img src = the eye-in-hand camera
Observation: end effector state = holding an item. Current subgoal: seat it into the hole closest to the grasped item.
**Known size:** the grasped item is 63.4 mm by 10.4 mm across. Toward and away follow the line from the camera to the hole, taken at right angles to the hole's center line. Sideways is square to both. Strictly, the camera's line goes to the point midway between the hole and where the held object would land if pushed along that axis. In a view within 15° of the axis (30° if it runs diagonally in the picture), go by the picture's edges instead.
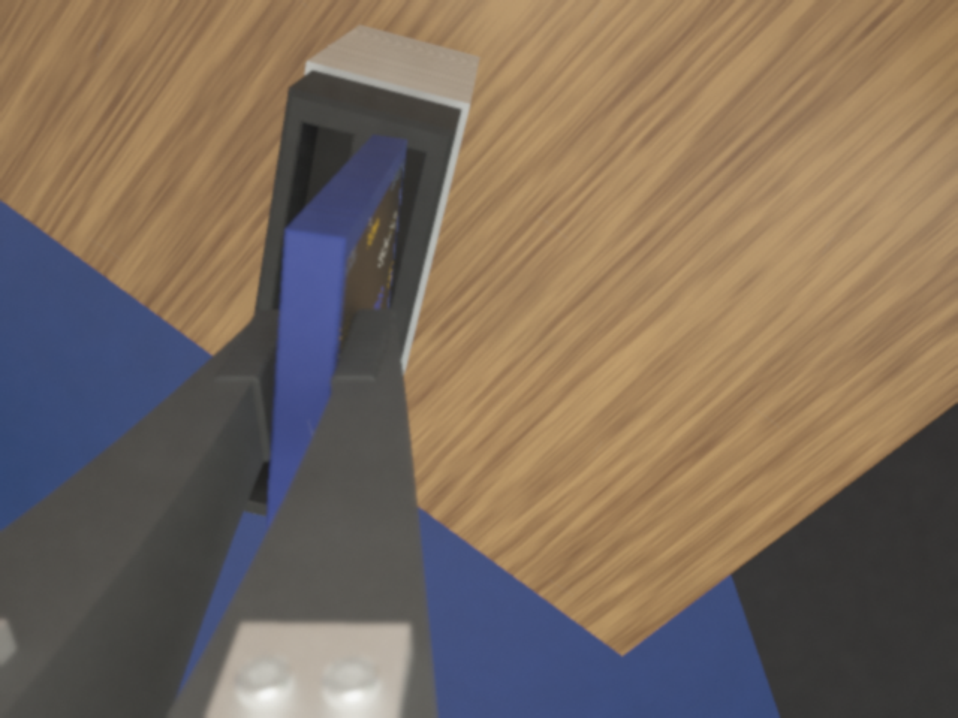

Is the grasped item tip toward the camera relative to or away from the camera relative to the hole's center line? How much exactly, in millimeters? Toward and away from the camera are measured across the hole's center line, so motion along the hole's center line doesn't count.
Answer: Toward, 5.9 mm
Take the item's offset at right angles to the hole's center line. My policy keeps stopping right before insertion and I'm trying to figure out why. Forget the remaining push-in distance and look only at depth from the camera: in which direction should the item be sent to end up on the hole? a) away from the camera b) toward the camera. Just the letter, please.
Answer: a
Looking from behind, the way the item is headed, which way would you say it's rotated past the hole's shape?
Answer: Counterclockwise.
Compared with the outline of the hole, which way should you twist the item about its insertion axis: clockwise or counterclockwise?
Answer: Twist it clockwise.
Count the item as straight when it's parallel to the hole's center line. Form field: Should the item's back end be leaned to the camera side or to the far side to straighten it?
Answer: The back end should be leaned 5° to the far side.
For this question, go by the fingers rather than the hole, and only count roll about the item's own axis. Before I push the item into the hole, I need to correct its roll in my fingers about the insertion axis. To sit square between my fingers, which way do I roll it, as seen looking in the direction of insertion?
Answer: Counterclockwise
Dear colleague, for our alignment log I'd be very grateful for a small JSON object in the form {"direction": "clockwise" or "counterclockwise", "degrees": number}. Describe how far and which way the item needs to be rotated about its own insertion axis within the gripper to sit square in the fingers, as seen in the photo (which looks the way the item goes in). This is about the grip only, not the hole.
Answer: {"direction": "counterclockwise", "degrees": 9}
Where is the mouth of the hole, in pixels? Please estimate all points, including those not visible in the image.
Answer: [377, 250]
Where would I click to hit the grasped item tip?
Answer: [379, 238]
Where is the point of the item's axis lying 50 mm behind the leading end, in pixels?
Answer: [358, 282]
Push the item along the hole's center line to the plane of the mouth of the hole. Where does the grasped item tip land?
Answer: [381, 233]
